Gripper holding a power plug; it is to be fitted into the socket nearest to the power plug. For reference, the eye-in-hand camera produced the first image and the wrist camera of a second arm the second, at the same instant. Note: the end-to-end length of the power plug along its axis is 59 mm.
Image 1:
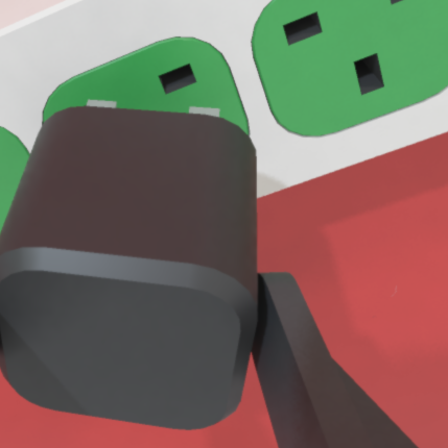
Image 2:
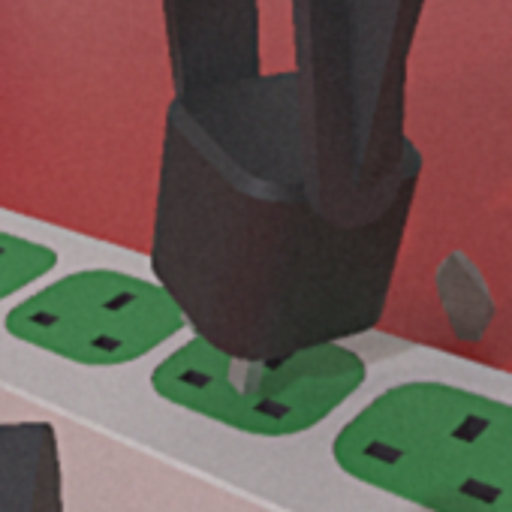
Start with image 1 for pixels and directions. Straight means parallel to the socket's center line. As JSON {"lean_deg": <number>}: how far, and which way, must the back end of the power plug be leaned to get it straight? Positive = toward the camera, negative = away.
{"lean_deg": 3.1}

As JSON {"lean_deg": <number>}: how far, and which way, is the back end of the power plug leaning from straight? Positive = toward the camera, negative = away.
{"lean_deg": -3.1}

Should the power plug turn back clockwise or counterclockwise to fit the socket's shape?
counterclockwise

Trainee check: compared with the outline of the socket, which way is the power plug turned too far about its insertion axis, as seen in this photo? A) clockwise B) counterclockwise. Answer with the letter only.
A

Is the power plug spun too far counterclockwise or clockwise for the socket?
Clockwise

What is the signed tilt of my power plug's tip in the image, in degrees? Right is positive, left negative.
13.2°

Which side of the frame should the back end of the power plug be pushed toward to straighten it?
Right

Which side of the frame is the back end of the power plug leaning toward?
Left
